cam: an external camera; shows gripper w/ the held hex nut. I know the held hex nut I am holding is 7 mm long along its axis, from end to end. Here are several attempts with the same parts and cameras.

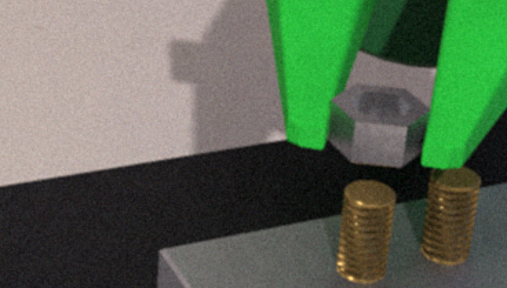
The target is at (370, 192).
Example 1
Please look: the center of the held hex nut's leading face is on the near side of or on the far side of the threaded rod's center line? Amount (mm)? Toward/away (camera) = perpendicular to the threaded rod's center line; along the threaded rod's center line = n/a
0 mm

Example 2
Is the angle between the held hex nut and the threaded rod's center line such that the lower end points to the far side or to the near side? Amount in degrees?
0°

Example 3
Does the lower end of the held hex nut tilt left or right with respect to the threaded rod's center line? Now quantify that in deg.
0°

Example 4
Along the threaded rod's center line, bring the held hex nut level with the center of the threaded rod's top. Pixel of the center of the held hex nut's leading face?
(370, 192)

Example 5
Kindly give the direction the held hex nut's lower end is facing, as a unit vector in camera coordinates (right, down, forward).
[-0.06, 0.91, 0.40]

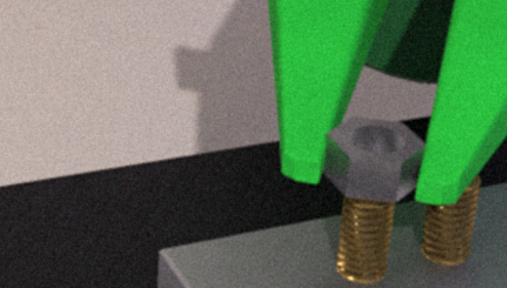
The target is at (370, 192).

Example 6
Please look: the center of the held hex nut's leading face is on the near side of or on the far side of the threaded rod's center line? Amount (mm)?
1 mm to the near side

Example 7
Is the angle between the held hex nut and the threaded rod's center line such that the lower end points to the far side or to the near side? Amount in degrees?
0°

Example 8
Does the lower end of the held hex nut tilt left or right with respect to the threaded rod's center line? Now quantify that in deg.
0°

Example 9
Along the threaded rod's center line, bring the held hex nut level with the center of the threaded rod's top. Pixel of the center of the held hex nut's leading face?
(369, 196)

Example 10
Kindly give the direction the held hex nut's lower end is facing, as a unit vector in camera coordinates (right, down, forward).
[-0.06, 0.91, 0.41]

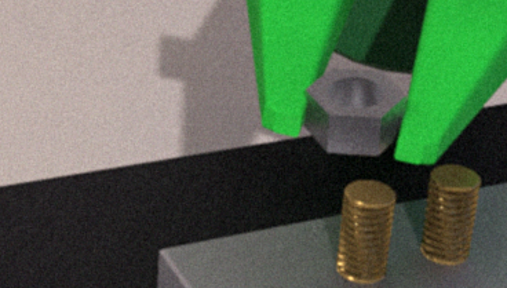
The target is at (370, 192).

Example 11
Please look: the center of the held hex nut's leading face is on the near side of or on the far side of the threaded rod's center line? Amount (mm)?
0 mm

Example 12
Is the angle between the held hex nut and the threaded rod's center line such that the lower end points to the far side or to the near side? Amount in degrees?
7° to the far side

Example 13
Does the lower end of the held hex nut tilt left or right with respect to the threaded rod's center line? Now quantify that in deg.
2° right

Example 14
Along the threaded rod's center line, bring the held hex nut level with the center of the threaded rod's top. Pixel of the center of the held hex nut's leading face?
(346, 187)

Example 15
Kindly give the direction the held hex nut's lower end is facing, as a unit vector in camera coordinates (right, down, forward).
[0.00, 0.87, 0.50]

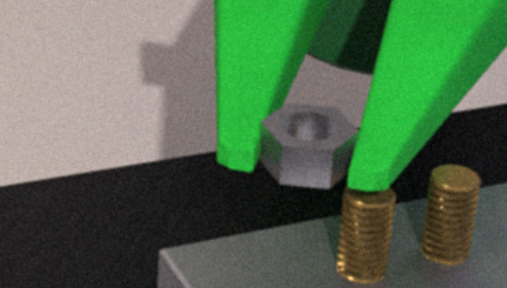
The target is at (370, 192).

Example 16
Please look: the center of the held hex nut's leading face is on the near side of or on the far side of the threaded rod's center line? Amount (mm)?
1 mm to the far side

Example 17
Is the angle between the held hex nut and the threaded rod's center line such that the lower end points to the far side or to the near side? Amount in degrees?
3° to the far side

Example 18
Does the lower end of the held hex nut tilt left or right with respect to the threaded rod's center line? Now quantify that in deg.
0°

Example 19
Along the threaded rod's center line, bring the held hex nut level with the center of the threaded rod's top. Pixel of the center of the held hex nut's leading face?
(304, 181)

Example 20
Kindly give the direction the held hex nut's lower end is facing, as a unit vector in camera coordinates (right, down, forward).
[-0.05, 0.89, 0.45]

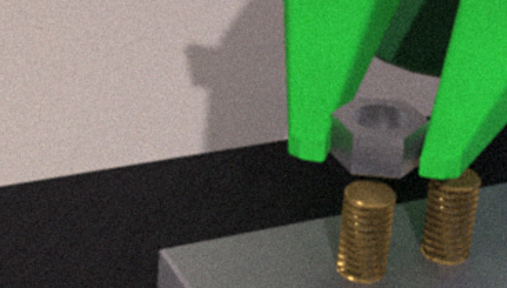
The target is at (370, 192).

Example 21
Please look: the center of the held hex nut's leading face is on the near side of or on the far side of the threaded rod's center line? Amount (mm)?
4 mm to the far side

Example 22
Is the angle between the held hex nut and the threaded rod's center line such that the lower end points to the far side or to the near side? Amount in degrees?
0°

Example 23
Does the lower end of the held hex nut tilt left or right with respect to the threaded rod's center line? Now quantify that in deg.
2° right

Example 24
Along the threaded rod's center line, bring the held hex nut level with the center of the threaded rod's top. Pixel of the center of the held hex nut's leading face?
(374, 181)

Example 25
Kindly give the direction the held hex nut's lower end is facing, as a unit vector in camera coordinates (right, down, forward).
[-0.02, 0.92, 0.40]

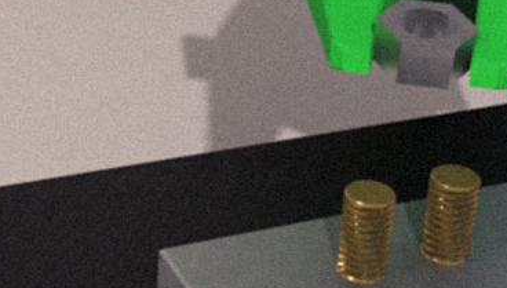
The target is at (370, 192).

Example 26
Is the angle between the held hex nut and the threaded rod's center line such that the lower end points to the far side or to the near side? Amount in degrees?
7° to the far side

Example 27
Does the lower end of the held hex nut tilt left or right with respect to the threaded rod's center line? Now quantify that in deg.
2° left

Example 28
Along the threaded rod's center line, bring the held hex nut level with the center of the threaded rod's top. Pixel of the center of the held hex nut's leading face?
(403, 195)

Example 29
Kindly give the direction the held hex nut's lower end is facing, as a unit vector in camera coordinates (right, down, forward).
[-0.07, 0.85, 0.52]

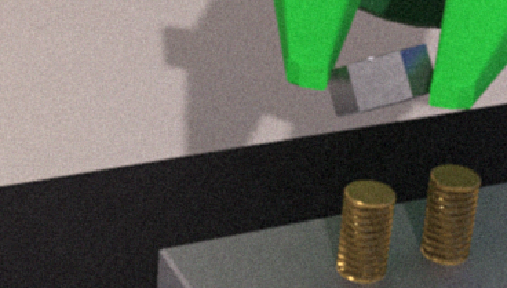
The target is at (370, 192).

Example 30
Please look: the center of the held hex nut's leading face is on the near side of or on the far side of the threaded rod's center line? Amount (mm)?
8 mm to the near side

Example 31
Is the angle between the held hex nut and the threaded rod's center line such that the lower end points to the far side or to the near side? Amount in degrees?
23° to the near side

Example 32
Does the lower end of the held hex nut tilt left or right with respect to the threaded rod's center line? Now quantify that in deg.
22° right

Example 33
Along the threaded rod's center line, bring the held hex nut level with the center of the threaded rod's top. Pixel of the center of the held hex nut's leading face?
(373, 221)

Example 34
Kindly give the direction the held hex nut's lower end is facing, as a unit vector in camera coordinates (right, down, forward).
[0.27, 0.96, -0.03]

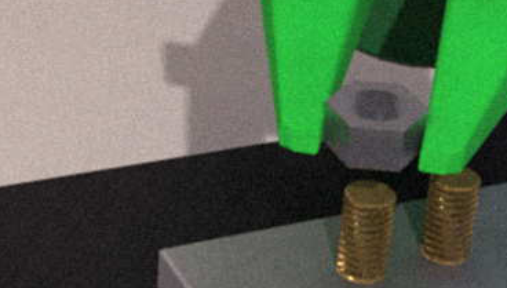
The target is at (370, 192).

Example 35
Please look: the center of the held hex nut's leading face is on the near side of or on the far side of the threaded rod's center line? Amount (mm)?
6 mm to the near side

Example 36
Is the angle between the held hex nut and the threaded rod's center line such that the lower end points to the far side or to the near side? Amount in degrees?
5° to the far side

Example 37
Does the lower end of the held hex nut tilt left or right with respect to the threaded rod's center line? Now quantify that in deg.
1° right

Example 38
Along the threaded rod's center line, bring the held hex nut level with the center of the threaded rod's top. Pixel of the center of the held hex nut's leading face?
(365, 212)

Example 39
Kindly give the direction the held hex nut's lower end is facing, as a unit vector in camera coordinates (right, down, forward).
[-0.03, 0.88, 0.48]
